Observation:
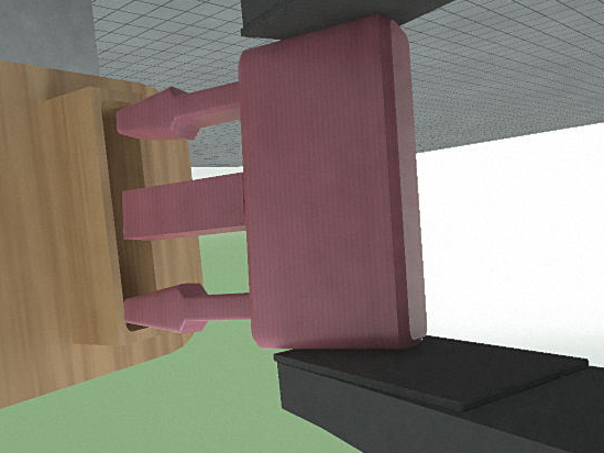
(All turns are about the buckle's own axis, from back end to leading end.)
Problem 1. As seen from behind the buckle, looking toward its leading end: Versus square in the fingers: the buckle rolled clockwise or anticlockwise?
clockwise
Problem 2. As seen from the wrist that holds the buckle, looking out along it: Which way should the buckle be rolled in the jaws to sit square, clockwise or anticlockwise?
anticlockwise
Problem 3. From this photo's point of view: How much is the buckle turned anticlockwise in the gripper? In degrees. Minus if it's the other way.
-6.8
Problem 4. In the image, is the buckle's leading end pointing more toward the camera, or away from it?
away
